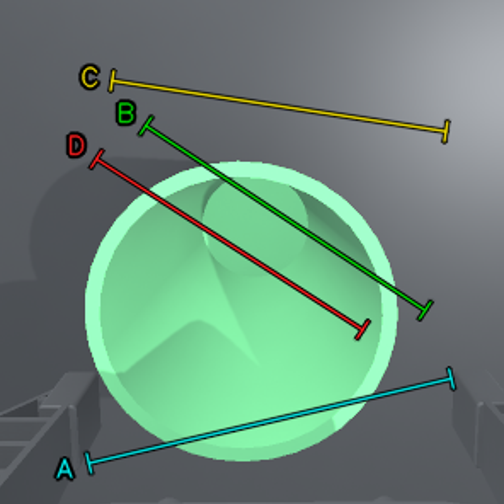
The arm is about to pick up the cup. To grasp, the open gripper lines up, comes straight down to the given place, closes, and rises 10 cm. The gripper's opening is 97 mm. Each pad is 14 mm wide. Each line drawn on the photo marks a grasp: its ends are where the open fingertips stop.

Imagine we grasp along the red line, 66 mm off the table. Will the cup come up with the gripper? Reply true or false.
true
